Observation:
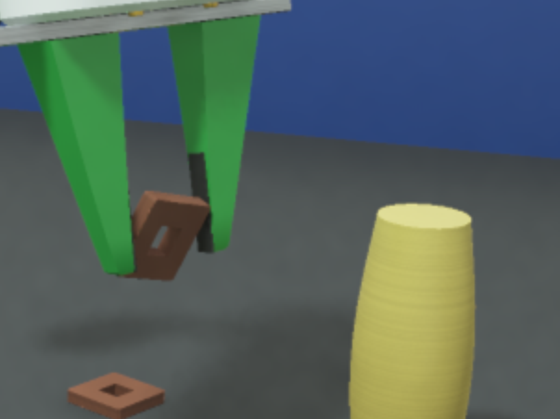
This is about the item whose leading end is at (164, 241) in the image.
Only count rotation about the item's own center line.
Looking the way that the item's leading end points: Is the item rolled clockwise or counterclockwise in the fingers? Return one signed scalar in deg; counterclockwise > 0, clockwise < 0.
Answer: 16
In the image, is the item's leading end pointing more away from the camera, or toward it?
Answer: toward
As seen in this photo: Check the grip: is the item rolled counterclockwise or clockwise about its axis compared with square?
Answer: clockwise
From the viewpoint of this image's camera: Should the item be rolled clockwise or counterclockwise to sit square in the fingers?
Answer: counterclockwise
